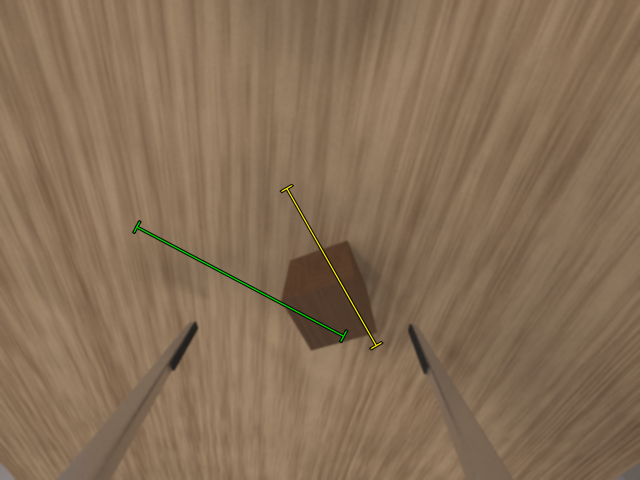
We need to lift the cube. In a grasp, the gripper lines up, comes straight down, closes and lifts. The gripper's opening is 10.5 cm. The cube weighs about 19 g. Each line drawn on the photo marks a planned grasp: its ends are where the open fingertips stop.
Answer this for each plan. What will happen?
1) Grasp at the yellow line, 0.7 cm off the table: It's held firmly, and lifts cleanly.
